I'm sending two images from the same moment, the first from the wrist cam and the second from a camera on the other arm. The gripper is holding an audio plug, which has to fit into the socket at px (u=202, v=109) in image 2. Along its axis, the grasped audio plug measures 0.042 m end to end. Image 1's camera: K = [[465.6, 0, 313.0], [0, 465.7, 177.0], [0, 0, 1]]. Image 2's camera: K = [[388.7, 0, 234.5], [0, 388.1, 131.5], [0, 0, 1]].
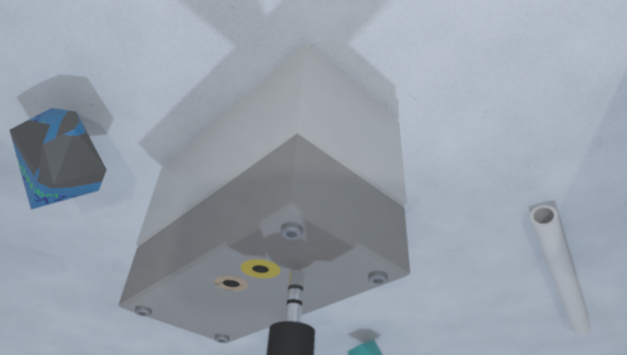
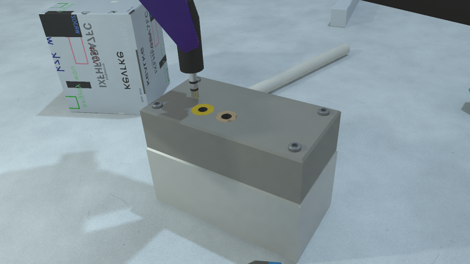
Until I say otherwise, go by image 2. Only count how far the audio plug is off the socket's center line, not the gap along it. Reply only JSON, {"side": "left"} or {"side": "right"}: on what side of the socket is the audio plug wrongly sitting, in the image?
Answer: {"side": "left"}
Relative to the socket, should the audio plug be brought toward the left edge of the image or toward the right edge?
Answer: It should be brought toward the right edge.
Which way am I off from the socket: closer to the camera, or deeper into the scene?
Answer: Deeper into the scene.
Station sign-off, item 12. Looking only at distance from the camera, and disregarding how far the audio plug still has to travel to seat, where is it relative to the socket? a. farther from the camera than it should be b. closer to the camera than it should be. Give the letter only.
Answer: a
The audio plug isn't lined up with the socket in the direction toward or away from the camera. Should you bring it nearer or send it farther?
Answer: Nearer
